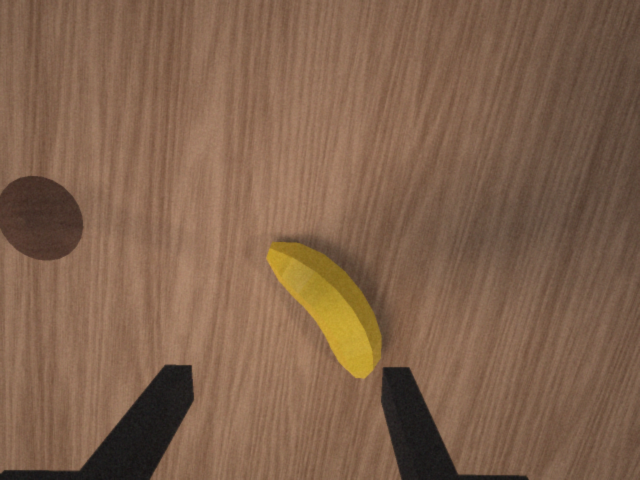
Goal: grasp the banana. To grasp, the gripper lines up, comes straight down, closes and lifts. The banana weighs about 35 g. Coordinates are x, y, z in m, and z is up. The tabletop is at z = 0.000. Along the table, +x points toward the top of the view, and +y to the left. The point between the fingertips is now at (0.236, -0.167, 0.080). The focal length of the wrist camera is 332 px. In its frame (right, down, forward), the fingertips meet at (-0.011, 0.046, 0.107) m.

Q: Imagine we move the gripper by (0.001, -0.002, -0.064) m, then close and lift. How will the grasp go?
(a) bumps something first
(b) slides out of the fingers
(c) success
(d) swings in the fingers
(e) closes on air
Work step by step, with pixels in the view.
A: Open fingertips: (244, 303) and (363, 304)
Their height above the table: 0.016 m
Way in: a finger hits the banana at (365, 320).
Answer: a
